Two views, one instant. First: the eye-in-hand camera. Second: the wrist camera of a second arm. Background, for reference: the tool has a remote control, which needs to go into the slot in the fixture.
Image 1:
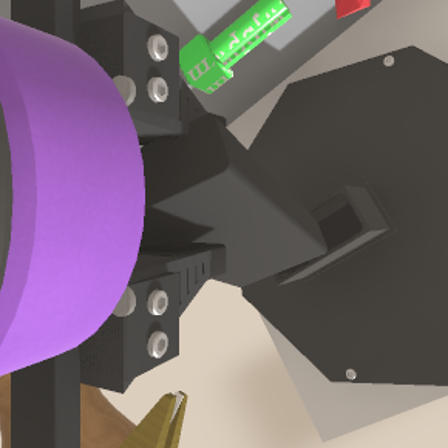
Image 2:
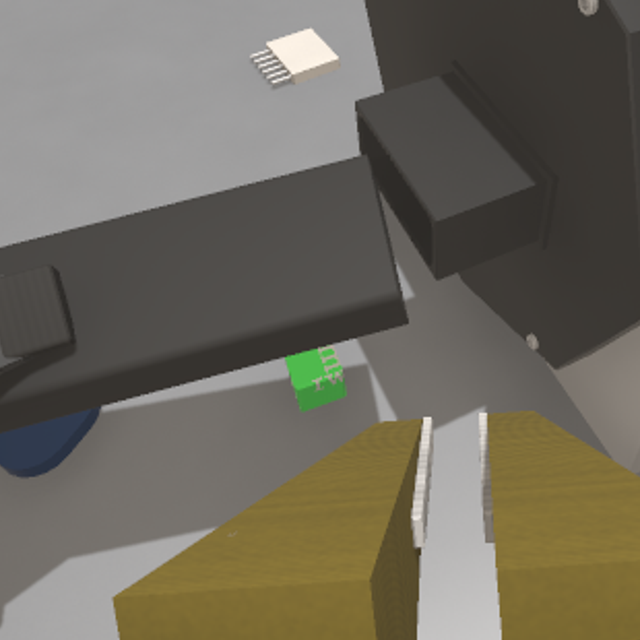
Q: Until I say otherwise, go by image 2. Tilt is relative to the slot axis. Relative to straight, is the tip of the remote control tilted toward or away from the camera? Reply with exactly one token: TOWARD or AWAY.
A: TOWARD

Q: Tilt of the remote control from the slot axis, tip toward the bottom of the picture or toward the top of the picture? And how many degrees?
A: 5.2° down

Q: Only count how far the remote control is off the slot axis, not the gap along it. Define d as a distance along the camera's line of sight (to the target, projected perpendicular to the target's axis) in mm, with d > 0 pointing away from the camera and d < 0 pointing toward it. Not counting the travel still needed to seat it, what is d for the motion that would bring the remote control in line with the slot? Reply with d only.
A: 9.1

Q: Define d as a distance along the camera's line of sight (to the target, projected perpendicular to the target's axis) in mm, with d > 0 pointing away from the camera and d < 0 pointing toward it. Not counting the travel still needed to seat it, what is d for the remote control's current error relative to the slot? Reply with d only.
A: -9.1

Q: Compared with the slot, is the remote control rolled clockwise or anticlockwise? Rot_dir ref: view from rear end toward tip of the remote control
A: Clockwise

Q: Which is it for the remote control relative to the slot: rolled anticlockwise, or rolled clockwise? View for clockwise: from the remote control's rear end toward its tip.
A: Clockwise

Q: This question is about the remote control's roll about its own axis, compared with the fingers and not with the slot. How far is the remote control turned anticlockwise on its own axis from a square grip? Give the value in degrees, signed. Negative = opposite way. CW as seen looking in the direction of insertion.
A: +24.6
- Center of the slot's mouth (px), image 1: (309, 237)
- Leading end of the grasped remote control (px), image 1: (276, 253)
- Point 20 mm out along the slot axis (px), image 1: (290, 239)
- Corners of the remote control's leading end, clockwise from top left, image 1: (227, 255), (315, 217), (329, 252), (237, 289)
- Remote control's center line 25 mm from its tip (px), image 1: (256, 242)
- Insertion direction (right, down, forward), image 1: [0.51, 0.02, 0.86]
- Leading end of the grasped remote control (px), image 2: (387, 235)
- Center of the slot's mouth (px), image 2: (393, 188)
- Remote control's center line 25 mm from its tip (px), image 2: (287, 262)
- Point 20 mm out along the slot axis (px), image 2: (320, 213)
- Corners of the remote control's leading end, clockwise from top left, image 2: (366, 150), (378, 187), (410, 327), (399, 295)
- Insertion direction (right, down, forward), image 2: [0.89, -0.33, 0.33]
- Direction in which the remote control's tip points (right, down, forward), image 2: [0.97, -0.25, 0.05]
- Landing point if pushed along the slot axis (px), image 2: (417, 225)
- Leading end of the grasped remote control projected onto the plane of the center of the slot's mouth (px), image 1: (284, 252)

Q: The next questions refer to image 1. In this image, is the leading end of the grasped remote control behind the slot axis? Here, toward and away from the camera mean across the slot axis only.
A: Yes

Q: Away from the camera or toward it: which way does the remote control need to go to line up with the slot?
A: toward
